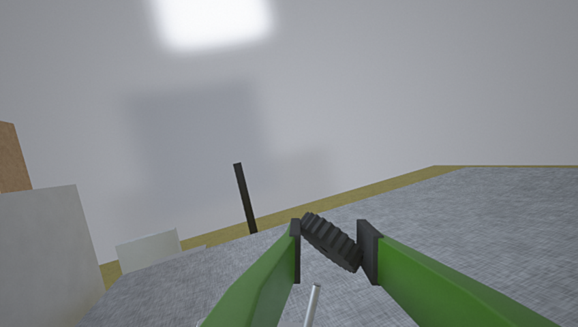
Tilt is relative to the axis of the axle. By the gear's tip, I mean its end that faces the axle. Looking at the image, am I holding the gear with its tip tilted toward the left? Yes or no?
Yes
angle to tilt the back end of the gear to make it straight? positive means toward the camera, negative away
+20°
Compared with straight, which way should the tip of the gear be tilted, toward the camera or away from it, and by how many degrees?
Away from the camera, 20°
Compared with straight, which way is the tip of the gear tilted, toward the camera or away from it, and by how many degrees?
Toward the camera, 20°
